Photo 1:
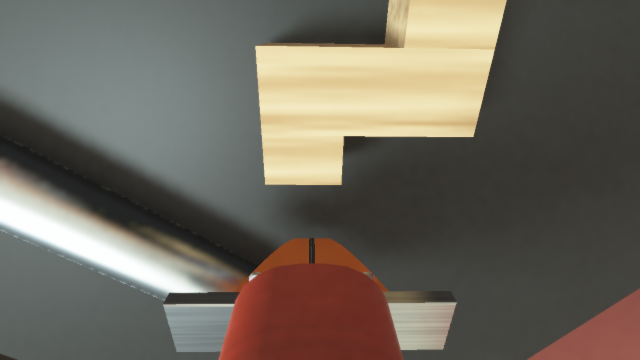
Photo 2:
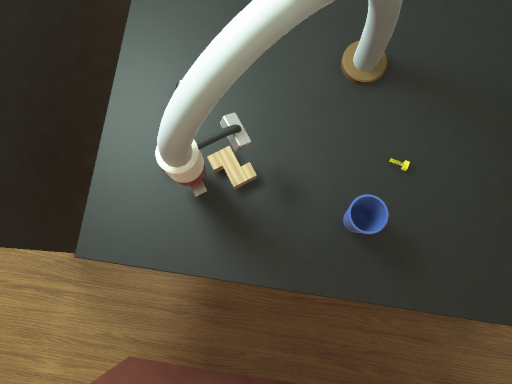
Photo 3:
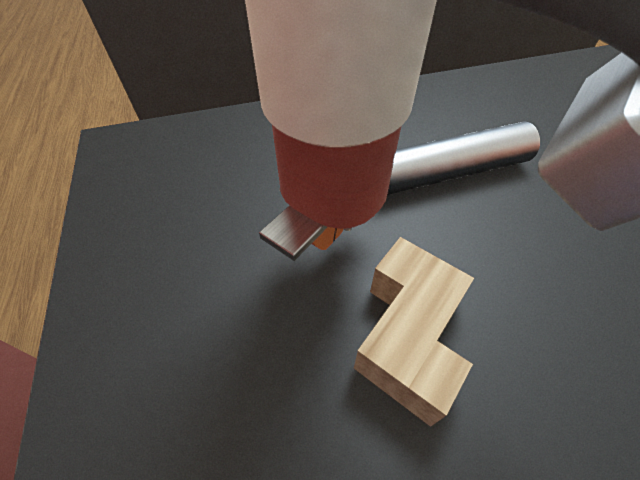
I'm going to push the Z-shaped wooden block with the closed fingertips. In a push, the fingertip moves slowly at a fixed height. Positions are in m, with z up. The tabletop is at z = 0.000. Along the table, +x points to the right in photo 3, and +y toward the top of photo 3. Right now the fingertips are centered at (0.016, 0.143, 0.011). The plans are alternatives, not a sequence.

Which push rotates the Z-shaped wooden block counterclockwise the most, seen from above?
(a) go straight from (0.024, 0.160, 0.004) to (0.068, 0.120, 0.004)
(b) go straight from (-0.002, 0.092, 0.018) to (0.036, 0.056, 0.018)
(b)

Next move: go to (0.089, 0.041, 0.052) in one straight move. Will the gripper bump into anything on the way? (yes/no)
yes

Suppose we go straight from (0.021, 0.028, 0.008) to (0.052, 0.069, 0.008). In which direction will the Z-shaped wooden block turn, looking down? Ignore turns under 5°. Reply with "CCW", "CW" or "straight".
straight

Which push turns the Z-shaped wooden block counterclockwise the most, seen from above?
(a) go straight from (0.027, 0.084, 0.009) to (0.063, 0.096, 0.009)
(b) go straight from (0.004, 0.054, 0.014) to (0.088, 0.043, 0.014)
(b)

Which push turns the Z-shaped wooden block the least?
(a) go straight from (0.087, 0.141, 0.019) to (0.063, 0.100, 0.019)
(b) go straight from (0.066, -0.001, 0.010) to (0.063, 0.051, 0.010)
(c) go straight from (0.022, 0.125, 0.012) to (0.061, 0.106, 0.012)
(b)

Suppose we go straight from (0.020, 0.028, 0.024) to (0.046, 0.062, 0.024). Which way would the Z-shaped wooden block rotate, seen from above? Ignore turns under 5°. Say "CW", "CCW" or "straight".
straight
